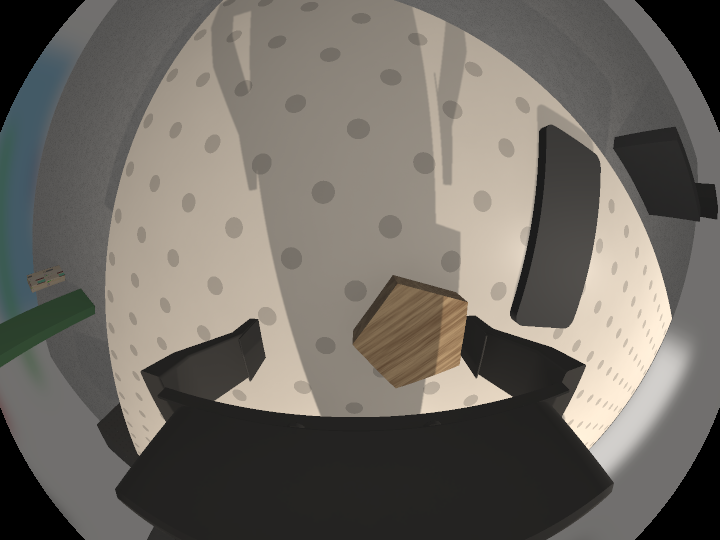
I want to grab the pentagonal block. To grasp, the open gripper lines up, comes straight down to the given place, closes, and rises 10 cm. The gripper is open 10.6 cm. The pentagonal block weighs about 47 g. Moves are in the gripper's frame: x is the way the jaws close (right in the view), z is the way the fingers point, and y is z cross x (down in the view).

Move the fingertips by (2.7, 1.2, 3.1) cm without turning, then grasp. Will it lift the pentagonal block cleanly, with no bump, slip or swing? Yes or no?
Yes

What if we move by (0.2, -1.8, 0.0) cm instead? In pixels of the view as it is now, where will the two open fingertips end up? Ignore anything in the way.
(259, 306) and (471, 303)

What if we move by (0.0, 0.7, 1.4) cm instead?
(272, 337) and (452, 335)

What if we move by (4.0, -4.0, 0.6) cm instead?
(333, 260) and (526, 258)

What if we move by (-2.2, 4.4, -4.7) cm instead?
(213, 449) and (432, 465)
